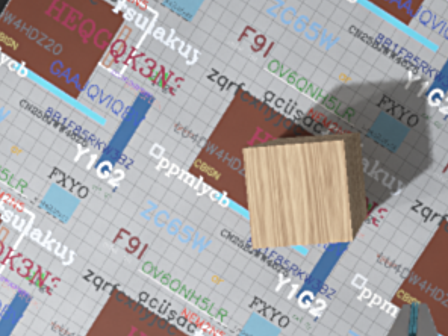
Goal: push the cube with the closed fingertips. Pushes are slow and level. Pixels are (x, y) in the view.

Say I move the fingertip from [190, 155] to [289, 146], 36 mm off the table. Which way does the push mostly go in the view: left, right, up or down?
right

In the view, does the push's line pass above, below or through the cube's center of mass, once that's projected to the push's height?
Above it

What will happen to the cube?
It slides, and turns clockwise by about 30° (seen from above).
